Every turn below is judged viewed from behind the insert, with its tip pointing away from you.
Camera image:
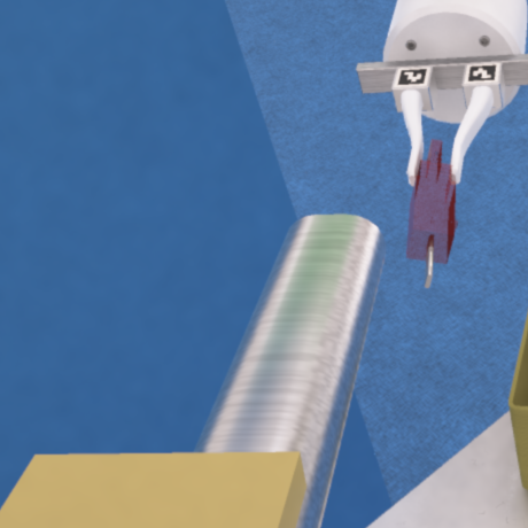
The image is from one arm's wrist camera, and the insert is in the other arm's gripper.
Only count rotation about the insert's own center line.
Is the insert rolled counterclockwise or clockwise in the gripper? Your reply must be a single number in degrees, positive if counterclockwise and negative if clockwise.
+20

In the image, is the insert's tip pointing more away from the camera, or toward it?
toward
